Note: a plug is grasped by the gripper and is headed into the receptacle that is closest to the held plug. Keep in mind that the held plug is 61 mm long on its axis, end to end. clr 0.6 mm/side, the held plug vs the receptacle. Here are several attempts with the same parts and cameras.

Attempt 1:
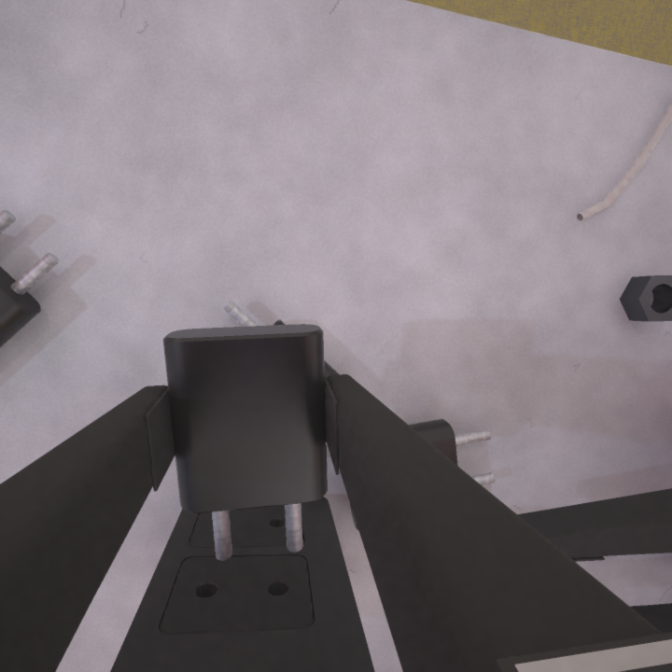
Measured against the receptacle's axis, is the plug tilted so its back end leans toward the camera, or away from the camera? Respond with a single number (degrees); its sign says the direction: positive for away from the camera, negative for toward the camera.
-5
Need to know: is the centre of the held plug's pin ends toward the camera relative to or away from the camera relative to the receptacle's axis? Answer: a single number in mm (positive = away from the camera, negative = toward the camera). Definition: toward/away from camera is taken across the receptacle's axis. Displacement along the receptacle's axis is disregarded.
0.2
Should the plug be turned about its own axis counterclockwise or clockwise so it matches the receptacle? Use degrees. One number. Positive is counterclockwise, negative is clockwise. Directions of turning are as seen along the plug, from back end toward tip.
0
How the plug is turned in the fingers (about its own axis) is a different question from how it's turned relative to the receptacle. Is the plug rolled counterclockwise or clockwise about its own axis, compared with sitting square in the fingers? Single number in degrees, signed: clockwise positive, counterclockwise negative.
0
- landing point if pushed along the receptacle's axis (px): [257, 587]
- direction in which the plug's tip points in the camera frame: [0.02, 0.98, 0.20]
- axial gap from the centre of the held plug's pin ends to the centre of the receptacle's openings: 10.2 mm

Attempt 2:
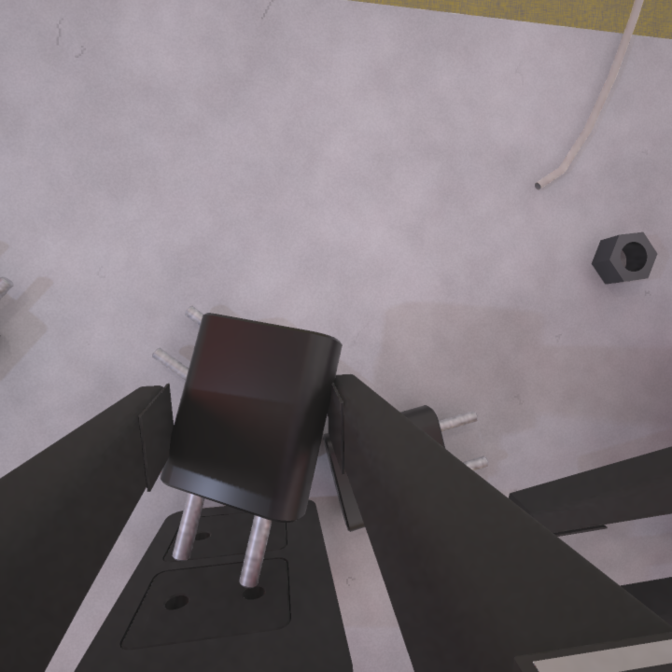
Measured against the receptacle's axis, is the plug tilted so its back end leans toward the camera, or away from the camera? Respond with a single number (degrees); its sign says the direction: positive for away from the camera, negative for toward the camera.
3
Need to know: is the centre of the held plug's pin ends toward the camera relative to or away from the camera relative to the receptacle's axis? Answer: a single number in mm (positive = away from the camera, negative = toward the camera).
-4.5
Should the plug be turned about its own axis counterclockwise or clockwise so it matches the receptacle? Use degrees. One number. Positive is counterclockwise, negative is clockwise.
24
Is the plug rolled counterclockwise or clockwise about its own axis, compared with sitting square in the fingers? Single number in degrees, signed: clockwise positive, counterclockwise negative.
23
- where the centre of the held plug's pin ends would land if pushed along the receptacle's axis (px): [215, 607]
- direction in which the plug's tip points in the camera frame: [-0.22, 0.97, -0.11]
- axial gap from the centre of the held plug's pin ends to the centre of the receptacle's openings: 9.1 mm

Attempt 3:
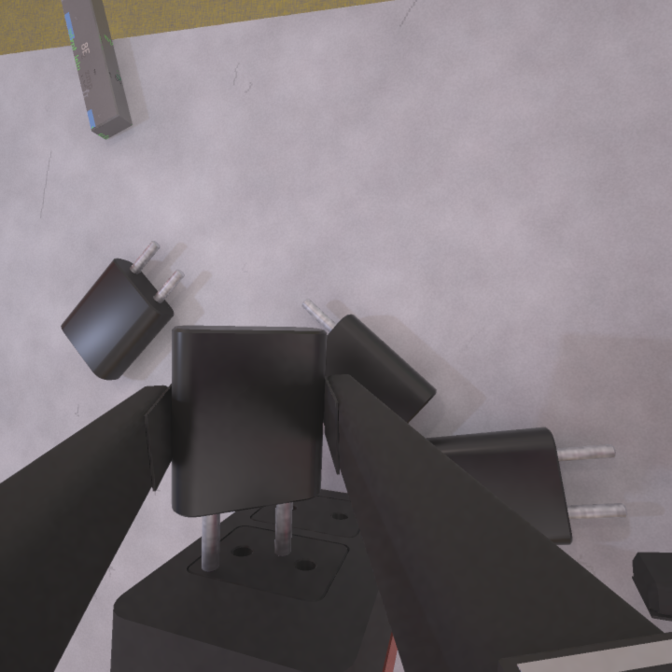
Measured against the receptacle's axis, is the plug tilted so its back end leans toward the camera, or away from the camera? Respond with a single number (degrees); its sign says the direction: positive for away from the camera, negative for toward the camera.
-6
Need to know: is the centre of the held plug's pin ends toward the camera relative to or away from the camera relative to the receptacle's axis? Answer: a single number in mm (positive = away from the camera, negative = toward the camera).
-4.6
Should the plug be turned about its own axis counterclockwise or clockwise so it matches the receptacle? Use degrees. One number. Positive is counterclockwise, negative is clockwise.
-40
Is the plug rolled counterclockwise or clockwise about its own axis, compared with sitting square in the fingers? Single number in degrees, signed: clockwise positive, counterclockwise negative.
-15
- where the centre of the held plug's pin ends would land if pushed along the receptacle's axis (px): [247, 567]
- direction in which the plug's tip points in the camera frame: [-0.04, 0.99, 0.10]
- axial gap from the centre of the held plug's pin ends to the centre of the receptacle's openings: 1.8 mm

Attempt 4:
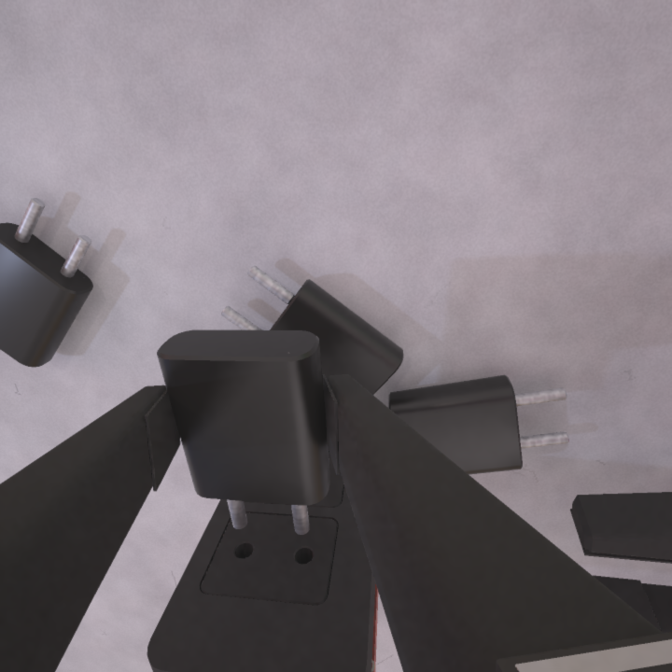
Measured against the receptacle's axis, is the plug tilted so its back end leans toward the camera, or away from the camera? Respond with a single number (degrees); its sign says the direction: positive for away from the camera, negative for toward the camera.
-2
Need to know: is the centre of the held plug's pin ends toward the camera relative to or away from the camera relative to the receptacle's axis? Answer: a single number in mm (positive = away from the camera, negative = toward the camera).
-0.2
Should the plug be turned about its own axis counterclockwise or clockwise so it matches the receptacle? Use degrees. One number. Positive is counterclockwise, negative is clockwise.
1
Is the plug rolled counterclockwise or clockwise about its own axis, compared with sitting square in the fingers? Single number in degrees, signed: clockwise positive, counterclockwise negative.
16
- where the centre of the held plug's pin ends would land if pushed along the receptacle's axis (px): [275, 552]
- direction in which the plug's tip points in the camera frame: [0.06, 0.89, 0.44]
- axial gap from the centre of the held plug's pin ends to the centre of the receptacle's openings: 10.7 mm

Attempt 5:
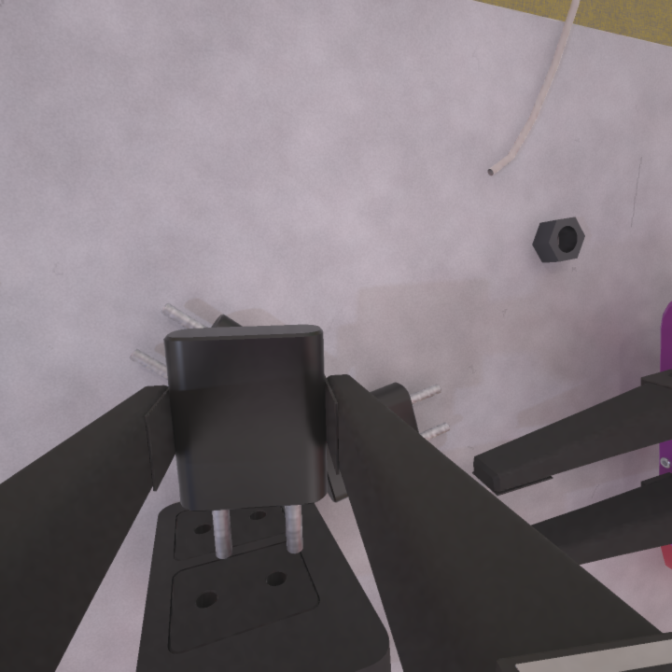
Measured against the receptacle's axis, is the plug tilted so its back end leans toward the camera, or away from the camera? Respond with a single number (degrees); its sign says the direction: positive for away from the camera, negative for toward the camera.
-3
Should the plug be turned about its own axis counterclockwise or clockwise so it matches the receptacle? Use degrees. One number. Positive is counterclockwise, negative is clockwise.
14
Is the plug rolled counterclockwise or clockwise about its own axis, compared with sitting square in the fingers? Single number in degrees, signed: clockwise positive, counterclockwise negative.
3
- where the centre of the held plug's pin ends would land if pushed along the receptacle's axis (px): [263, 584]
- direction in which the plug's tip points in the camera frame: [0.02, 0.98, 0.20]
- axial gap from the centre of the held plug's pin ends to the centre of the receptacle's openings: 9.9 mm

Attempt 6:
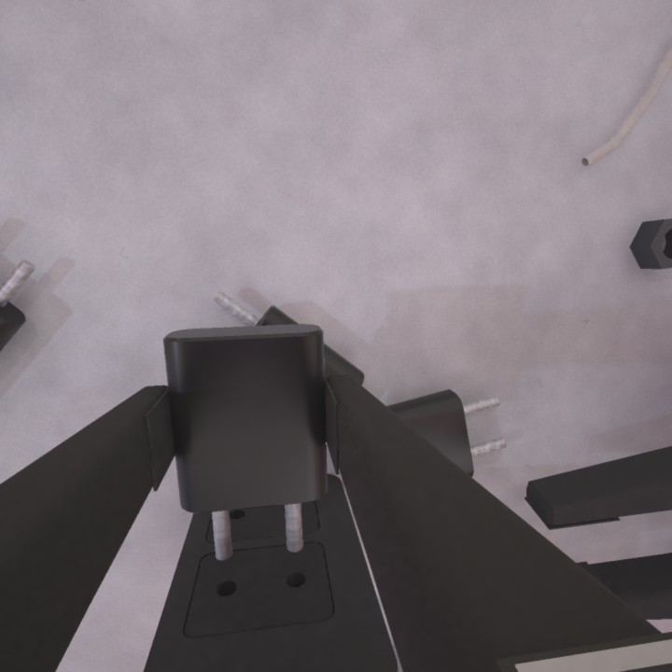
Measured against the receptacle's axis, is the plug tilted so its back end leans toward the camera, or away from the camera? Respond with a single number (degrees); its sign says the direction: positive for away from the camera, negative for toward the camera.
0
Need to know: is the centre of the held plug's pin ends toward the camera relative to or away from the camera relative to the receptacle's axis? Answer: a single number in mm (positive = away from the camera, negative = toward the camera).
0.0
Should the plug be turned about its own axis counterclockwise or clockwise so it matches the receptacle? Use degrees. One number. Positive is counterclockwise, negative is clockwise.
0
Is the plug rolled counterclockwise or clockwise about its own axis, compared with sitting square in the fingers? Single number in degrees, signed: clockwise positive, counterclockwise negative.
0
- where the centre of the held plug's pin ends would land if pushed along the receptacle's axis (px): [261, 582]
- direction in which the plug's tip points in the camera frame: [0.02, 0.98, 0.20]
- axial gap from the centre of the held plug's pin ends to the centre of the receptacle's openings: 9.7 mm

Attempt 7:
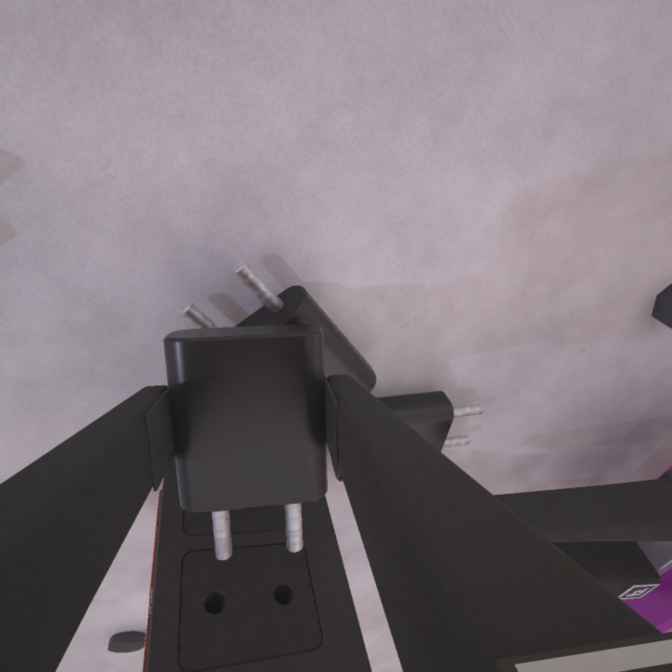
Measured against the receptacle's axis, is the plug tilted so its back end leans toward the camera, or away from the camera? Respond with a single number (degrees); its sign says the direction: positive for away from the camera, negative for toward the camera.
19
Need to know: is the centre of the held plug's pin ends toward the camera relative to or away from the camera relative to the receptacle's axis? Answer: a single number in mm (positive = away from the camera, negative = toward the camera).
5.1
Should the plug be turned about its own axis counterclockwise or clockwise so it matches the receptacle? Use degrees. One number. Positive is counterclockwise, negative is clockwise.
10
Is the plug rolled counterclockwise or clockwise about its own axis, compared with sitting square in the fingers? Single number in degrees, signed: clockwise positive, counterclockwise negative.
0
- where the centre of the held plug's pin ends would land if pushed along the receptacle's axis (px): [250, 577]
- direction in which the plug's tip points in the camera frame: [0.02, 0.98, 0.20]
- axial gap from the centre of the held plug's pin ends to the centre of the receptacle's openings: 13.6 mm

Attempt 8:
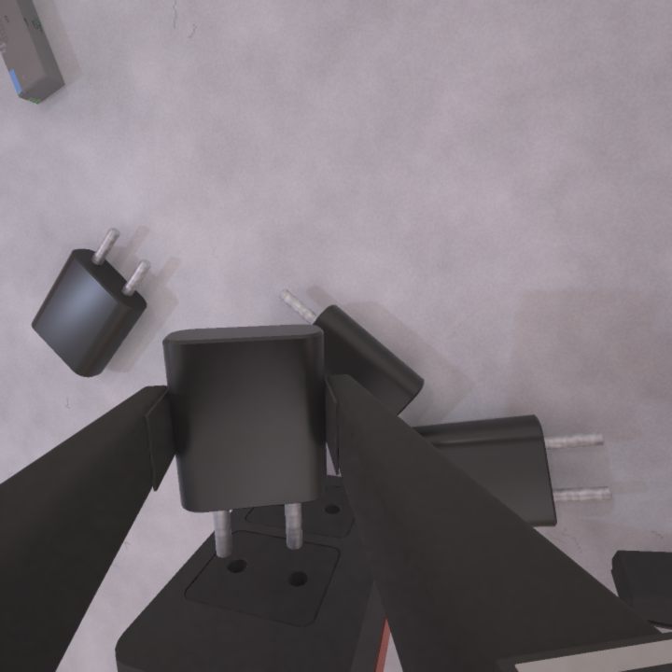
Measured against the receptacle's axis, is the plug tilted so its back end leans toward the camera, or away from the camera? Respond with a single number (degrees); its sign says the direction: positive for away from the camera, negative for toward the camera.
-2
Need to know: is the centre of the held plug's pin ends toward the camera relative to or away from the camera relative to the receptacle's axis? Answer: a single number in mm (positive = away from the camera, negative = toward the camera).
-3.0
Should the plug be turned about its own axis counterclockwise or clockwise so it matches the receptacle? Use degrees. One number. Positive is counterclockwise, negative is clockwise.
-24
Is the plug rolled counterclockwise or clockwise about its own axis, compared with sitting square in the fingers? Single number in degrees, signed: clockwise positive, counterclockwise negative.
0
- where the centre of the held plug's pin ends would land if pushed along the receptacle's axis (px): [262, 579]
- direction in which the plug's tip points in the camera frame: [0.02, 0.97, 0.23]
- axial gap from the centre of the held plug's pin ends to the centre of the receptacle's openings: 9.7 mm
